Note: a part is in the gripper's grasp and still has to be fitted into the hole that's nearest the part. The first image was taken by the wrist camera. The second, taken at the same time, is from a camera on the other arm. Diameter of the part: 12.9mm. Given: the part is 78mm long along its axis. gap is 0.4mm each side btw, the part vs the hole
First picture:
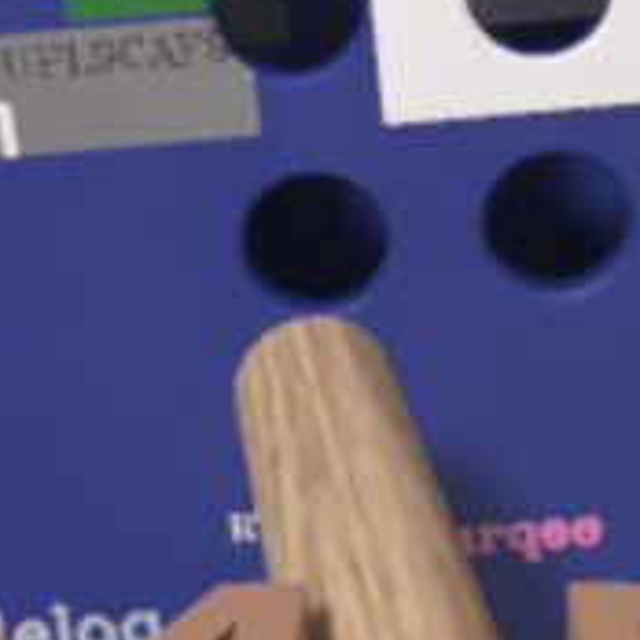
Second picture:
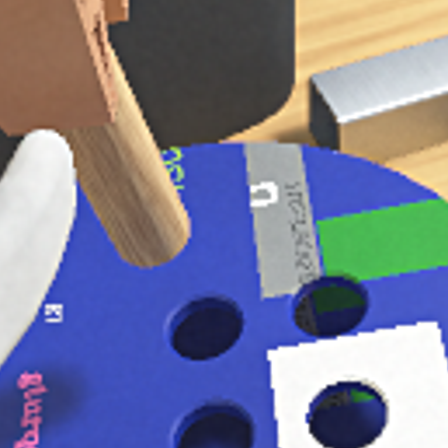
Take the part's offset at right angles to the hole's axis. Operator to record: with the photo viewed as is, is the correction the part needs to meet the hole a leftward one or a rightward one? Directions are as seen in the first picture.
Leftward

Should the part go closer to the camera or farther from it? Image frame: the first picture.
Closer

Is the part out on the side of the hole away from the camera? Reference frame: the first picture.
Yes

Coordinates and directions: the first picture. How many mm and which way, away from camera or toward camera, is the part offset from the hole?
2.3 mm away from the camera.

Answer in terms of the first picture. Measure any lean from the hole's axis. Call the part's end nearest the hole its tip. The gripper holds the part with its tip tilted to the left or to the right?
The tip is tilted to the left.

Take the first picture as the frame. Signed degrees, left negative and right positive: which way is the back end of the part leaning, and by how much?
+10°
